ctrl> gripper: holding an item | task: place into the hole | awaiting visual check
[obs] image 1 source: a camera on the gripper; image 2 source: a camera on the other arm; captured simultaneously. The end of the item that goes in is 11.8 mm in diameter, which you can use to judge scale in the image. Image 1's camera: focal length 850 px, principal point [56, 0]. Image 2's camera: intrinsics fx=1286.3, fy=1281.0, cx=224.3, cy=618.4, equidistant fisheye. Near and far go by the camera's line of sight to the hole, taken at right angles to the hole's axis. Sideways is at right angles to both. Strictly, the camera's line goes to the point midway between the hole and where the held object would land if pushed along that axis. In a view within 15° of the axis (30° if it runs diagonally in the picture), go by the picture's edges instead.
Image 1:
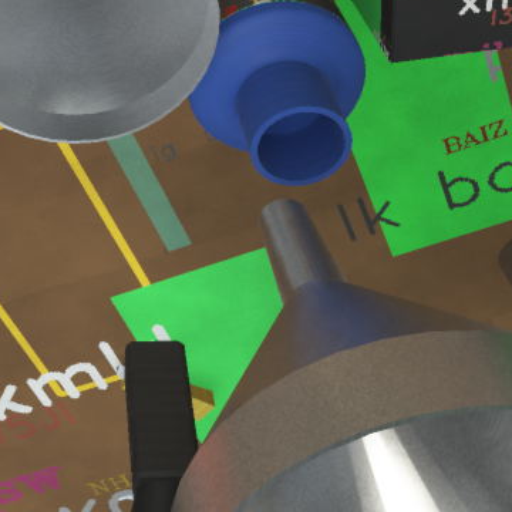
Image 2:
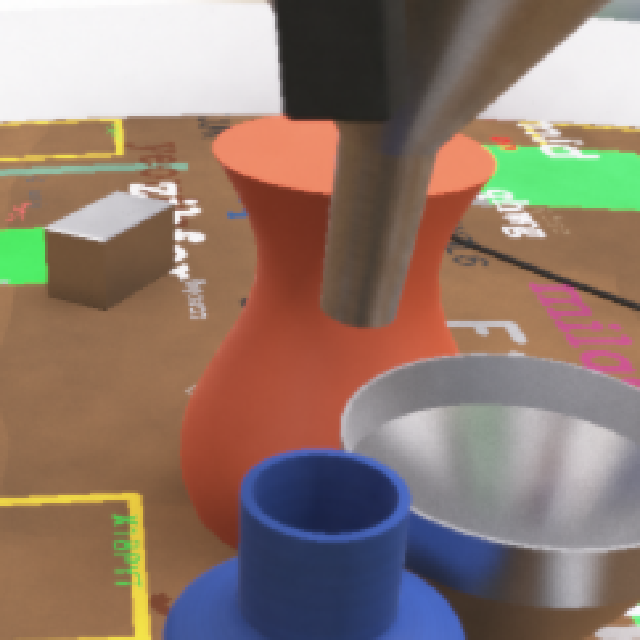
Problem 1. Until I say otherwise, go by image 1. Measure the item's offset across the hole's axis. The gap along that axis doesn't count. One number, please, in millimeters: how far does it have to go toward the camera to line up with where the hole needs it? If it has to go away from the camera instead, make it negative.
-3.6 mm
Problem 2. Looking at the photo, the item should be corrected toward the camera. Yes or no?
No
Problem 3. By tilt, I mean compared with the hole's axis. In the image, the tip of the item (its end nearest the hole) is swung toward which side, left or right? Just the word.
left
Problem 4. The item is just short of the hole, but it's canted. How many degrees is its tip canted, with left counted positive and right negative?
+4°
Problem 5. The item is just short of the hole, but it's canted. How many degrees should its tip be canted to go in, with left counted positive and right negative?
-4°
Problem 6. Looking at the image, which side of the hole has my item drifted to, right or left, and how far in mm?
Left, 8.2 mm
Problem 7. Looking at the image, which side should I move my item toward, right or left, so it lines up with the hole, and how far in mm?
Right, 8.2 mm
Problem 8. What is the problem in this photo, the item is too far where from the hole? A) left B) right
A
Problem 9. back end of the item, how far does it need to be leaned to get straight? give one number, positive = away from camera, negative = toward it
+5°
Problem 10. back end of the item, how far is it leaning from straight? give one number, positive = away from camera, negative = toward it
-5°
